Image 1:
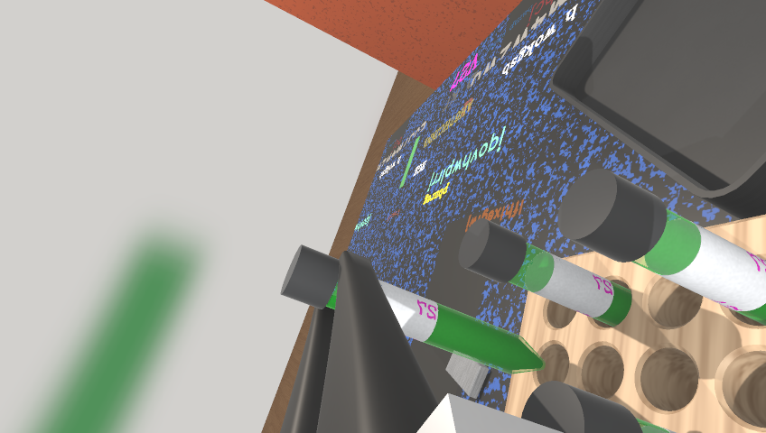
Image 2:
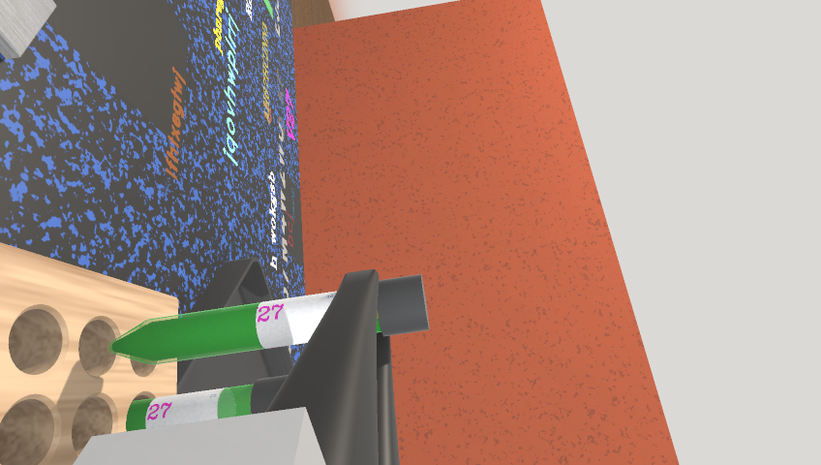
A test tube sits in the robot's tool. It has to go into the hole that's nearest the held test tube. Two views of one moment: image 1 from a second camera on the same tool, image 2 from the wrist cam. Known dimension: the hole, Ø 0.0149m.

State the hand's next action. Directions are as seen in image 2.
It's lined up and straight, so guide it straight in.
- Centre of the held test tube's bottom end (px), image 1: (542, 365)
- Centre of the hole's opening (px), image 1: (550, 365)
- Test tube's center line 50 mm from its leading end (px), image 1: (403, 312)
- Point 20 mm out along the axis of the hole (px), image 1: (498, 346)
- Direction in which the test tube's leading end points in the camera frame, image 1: [0.89, 0.39, 0.23]
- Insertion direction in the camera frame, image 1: [0.89, 0.39, 0.23]
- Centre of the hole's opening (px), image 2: (101, 347)
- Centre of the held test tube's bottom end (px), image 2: (112, 347)
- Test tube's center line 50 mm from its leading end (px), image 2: (295, 320)
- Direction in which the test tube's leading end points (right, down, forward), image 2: [-0.99, 0.15, 0.04]
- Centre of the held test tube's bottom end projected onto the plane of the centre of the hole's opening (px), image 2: (99, 349)
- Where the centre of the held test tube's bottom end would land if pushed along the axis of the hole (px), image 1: (550, 368)
